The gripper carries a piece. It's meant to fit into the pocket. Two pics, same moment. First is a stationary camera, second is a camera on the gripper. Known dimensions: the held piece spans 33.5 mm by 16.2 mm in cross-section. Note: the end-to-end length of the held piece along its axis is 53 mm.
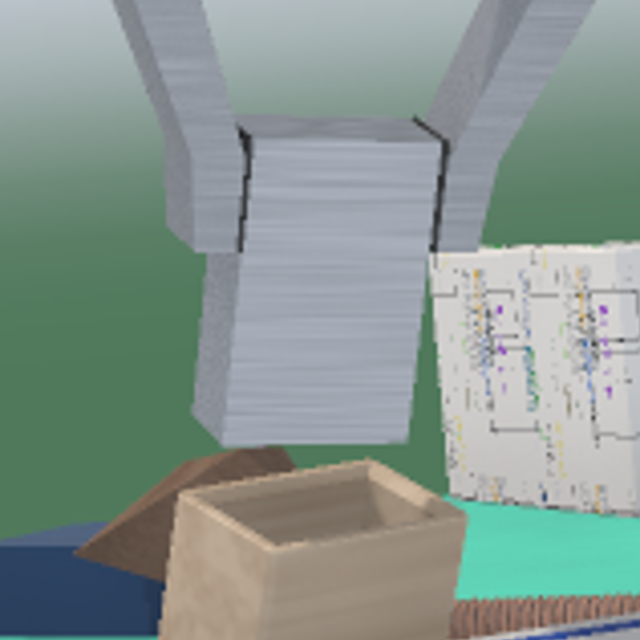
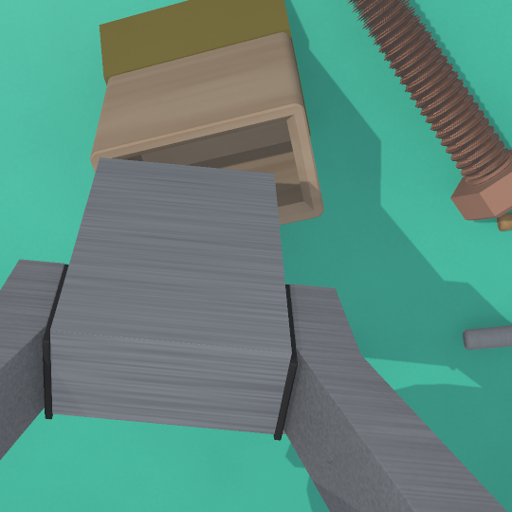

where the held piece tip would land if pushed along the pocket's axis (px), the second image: (185, 170)

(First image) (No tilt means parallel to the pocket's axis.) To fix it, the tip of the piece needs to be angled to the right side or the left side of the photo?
It needs to be angled to the left side.
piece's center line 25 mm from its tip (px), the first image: (314, 287)
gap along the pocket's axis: 12.3 mm
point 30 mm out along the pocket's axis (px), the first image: (350, 339)
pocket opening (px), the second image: (209, 186)

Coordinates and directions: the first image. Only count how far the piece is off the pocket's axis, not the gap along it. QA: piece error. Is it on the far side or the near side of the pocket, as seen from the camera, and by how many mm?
Far side, 1.1 mm

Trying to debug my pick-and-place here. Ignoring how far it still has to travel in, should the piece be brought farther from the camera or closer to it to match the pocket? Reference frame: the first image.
Closer

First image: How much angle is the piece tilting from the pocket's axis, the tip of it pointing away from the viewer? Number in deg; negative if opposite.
-2

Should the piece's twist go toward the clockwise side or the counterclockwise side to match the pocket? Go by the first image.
counterclockwise

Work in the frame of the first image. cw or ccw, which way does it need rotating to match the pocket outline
ccw
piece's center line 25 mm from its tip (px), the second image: (177, 275)

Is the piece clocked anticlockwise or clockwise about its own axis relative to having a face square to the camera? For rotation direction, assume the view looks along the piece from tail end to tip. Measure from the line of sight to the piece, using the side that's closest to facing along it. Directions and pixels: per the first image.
anticlockwise
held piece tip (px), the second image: (183, 202)
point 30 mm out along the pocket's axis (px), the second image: (208, 273)
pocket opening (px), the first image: (325, 503)
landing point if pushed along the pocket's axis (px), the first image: (289, 495)
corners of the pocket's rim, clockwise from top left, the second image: (111, 166), (287, 124), (304, 205), (139, 241)
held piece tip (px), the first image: (299, 428)
